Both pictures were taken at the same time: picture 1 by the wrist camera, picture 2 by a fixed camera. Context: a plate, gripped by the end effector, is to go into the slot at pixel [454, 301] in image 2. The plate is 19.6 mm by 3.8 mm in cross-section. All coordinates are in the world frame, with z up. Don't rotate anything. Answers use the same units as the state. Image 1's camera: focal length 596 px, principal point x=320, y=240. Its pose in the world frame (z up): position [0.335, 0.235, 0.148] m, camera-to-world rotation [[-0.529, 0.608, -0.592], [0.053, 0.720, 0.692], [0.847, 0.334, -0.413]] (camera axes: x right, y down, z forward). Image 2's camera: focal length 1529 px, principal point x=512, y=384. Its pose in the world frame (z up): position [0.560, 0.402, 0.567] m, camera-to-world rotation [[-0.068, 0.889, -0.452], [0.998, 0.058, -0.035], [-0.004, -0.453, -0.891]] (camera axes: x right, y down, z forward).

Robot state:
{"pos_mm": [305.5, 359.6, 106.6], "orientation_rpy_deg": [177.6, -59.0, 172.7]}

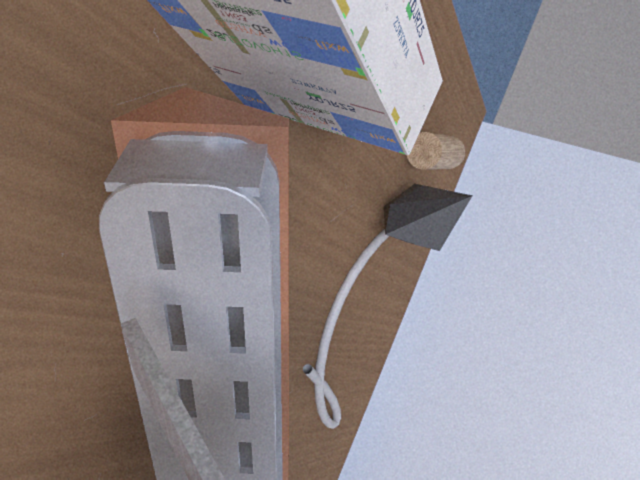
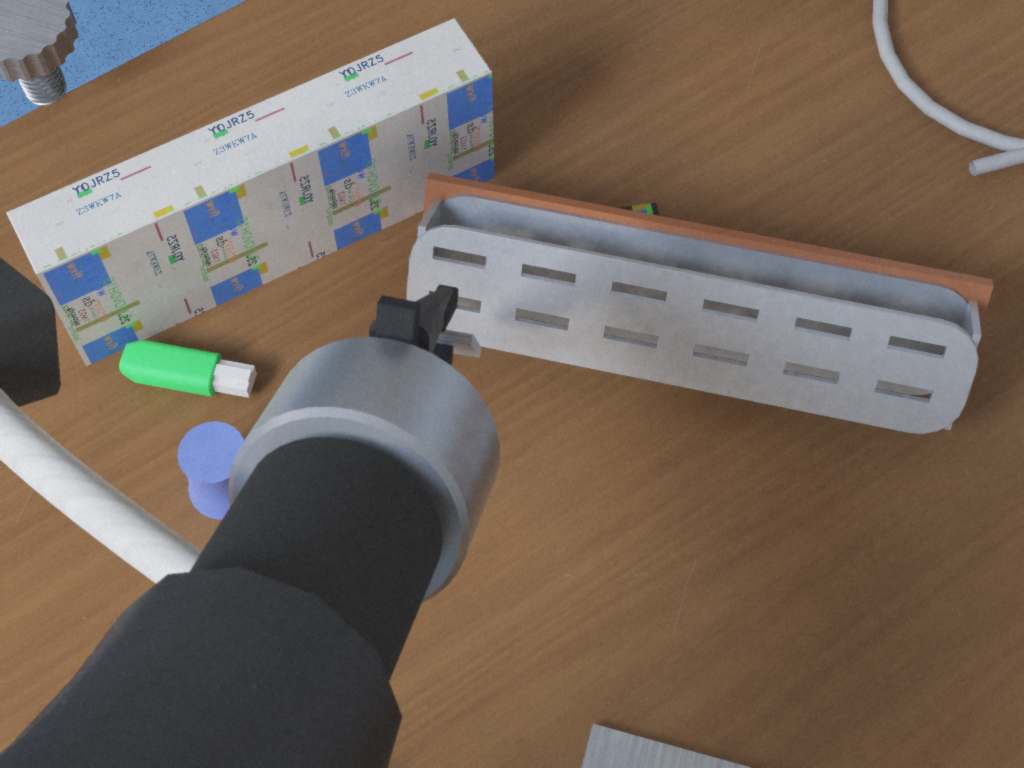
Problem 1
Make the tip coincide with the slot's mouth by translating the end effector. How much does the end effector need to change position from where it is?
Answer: [-30.4, -3.5, -17.2]
